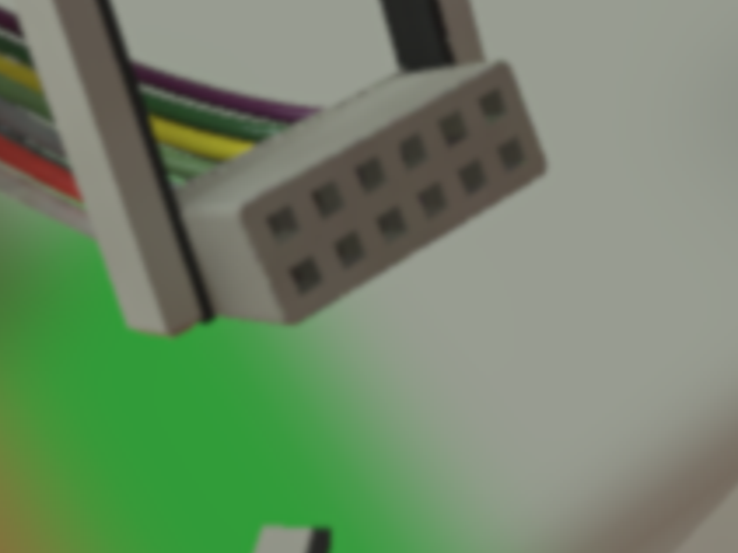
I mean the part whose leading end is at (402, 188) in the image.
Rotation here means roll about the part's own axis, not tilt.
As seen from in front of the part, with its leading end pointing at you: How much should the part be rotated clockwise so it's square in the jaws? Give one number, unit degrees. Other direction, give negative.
6
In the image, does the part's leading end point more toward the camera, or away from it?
toward
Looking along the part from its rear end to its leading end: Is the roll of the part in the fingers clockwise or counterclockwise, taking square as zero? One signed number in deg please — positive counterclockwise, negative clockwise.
-6
